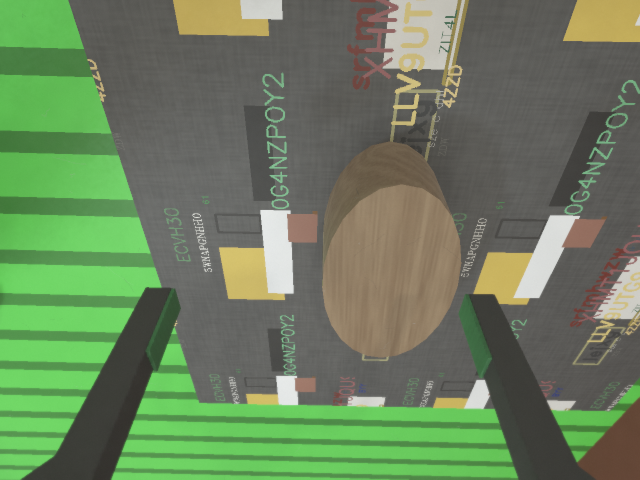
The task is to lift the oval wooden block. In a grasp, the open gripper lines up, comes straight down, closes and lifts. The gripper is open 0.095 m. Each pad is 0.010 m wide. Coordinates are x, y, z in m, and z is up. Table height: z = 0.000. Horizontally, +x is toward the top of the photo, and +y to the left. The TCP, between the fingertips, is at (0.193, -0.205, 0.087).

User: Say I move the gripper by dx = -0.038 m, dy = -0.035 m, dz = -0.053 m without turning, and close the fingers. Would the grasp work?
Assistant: Yes
